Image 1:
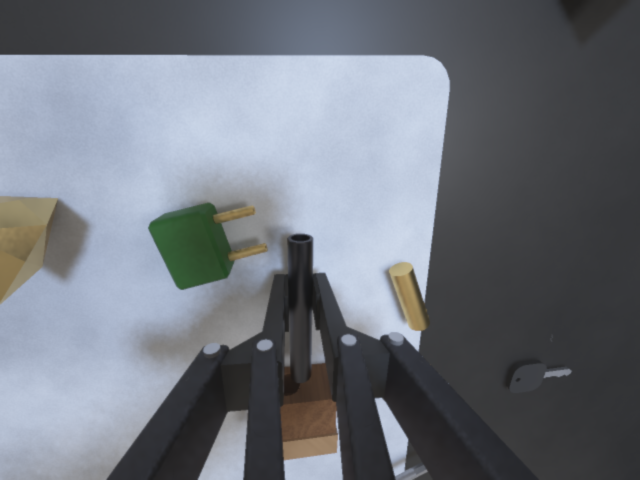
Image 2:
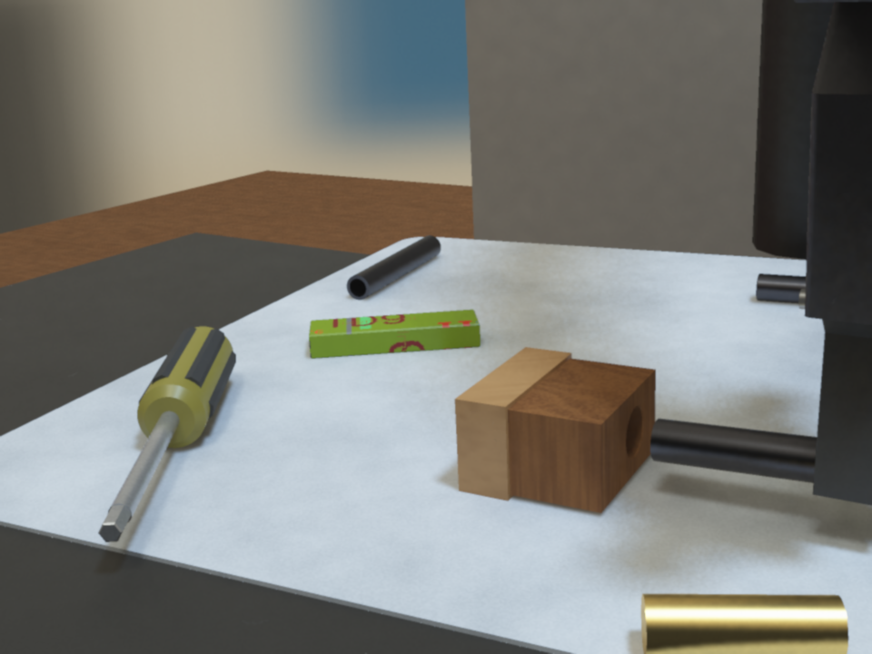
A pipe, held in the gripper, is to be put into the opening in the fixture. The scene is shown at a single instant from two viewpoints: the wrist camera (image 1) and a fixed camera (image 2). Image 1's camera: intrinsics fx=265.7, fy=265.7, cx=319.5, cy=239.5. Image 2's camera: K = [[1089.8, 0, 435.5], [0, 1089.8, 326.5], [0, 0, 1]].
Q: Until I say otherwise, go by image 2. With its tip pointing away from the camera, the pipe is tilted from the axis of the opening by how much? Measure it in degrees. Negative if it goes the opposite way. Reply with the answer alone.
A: 0.9

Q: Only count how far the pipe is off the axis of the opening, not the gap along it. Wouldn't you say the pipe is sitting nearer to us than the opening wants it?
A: Yes
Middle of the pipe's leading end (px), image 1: [300, 373]
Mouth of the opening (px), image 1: [287, 383]
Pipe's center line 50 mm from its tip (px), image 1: [300, 298]
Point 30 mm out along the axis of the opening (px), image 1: [286, 341]
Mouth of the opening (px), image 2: [635, 432]
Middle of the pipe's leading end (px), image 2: [657, 439]
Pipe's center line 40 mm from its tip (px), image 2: [808, 459]
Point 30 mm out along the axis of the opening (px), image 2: [741, 449]
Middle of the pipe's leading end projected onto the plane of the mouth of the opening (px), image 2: [626, 434]
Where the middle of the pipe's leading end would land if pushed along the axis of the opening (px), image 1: [300, 385]

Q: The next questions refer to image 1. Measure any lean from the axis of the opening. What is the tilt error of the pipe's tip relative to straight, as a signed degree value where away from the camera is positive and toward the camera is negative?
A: +2.0°

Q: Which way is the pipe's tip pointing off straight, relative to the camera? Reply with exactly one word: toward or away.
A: away
